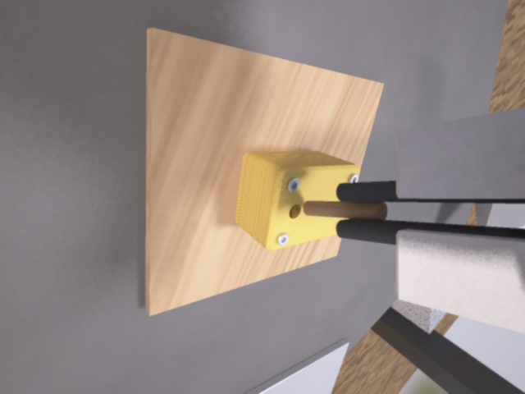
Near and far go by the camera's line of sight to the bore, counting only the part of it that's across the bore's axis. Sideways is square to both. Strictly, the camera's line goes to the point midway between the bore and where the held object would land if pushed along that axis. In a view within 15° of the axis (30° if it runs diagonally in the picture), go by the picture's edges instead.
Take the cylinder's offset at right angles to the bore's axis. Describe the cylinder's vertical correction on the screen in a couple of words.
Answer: Move it down

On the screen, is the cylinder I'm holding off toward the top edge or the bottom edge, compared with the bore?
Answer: top

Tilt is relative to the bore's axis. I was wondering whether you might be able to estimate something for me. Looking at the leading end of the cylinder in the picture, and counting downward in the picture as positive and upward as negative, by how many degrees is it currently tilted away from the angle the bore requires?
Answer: +20°

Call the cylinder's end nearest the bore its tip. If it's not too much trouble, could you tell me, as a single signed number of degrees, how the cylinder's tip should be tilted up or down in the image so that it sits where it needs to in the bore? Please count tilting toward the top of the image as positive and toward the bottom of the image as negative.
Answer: +20°

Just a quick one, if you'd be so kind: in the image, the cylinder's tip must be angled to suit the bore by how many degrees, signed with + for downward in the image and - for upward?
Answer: -20°

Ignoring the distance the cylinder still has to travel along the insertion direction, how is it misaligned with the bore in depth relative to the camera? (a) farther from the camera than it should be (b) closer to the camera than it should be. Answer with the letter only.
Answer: a
